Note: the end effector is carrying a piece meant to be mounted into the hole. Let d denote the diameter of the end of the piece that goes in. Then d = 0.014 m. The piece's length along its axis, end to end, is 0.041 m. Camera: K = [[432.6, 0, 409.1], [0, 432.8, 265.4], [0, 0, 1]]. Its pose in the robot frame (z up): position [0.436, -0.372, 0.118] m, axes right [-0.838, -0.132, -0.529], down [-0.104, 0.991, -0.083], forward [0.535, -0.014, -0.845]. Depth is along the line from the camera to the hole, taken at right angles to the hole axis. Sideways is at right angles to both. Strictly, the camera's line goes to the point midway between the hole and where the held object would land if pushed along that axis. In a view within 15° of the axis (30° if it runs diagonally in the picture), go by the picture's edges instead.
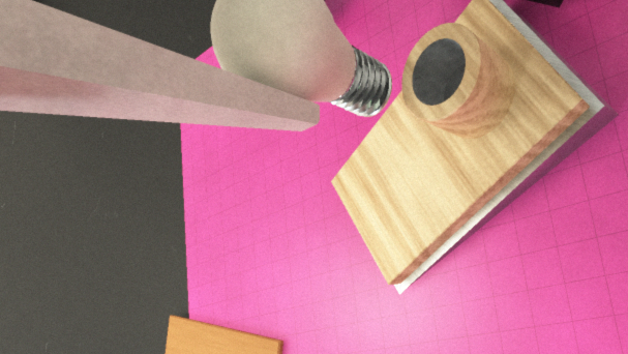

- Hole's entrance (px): (437, 72)
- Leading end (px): (372, 90)
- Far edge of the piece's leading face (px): (356, 81)
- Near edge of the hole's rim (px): (460, 83)
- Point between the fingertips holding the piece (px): (313, 51)
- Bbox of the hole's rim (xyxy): [412, 38, 465, 105]
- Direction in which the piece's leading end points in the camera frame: [0.58, 0.00, 0.82]
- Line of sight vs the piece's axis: 45°
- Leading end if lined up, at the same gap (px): (430, 67)
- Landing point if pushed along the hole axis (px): (380, 94)
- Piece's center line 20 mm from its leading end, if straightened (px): (309, 61)
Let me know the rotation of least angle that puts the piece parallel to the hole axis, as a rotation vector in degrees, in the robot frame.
[0, 3, 0]
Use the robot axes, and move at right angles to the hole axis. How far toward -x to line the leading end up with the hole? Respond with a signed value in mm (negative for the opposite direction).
18
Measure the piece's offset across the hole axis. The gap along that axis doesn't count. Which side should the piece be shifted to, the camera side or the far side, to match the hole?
The camera side, 15 mm.
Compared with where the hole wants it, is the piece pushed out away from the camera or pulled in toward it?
Pushed out
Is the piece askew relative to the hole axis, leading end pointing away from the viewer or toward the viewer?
Away
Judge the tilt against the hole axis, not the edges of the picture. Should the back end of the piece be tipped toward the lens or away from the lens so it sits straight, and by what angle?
Away from the lens, 2°
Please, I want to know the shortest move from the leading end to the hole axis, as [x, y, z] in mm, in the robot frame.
[-17.8, -2.4, 2.0]
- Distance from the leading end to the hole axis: 18 mm
